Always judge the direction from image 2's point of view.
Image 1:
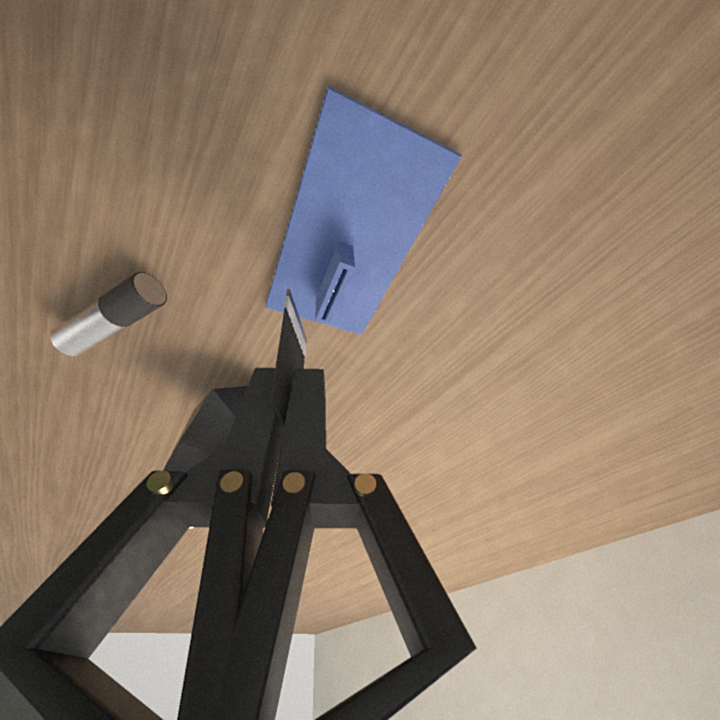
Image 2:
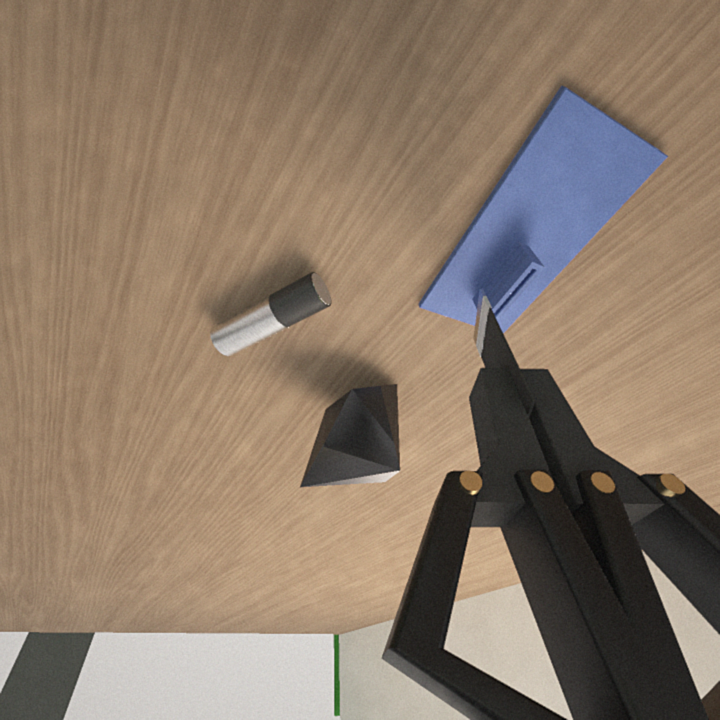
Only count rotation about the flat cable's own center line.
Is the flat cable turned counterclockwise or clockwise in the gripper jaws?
Counterclockwise

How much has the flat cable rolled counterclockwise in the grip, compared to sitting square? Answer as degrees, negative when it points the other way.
10
